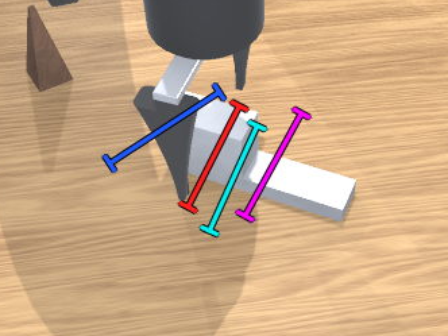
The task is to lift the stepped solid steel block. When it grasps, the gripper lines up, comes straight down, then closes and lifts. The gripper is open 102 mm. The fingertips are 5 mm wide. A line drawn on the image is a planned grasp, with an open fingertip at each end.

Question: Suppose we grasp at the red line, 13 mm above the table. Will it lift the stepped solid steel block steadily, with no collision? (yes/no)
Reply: yes
